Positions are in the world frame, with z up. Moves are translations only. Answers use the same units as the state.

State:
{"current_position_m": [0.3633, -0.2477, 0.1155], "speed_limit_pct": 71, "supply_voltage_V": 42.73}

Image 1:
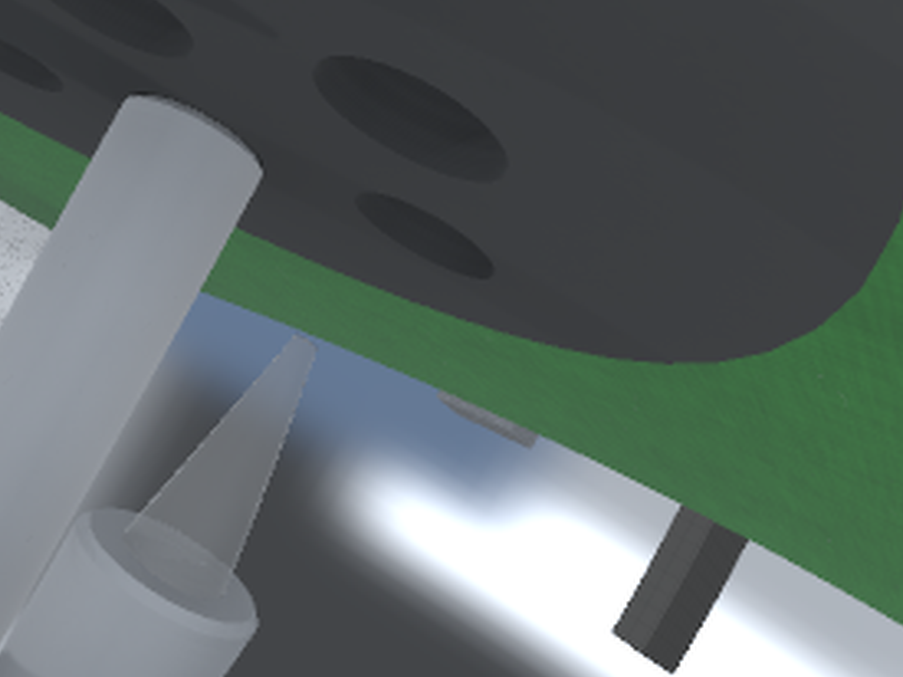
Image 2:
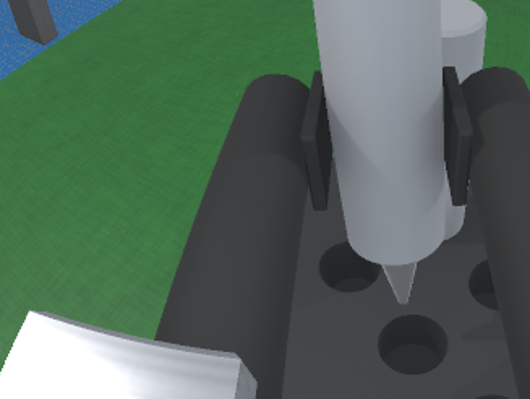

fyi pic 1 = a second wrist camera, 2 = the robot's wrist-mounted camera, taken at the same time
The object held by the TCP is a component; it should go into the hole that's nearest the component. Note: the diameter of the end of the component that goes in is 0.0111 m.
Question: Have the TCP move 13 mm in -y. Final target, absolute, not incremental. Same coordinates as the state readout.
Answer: [0.3633, -0.2607, 0.1155]
